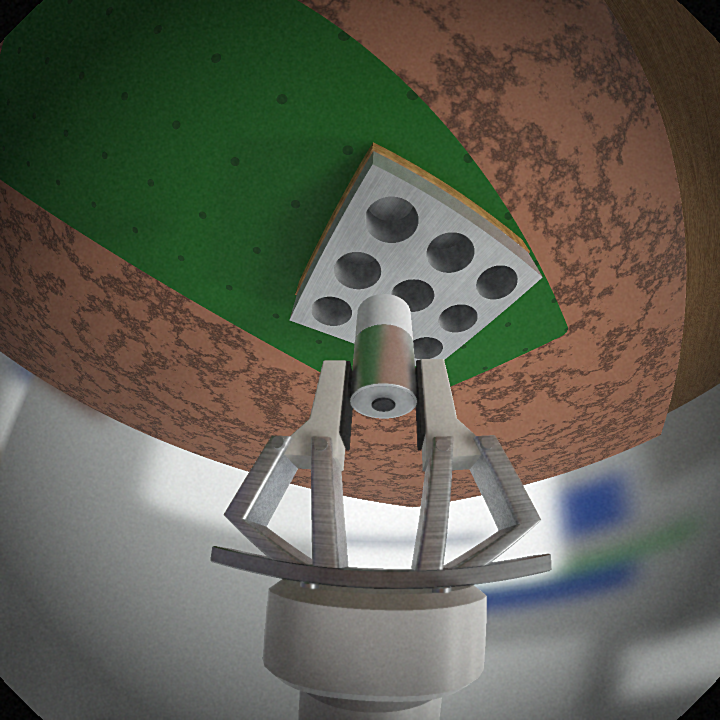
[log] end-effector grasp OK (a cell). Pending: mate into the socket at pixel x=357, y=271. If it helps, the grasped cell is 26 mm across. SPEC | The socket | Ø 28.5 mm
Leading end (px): (383, 314)
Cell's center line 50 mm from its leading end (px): (383, 403)
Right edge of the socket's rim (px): (381, 272)
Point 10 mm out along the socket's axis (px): (356, 281)
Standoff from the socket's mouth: 41 mm
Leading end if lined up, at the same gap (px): (352, 320)
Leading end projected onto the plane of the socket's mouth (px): (383, 265)
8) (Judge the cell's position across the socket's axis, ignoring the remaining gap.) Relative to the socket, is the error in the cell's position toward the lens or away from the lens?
Toward the lens
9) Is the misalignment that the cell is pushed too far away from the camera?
No
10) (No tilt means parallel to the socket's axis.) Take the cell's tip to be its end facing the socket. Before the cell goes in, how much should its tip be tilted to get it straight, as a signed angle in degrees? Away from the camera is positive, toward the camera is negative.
-3°
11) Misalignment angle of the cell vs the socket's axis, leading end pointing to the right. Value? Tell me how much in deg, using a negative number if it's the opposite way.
0
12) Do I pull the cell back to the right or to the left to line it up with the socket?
left
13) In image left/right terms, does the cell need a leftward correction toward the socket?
Yes
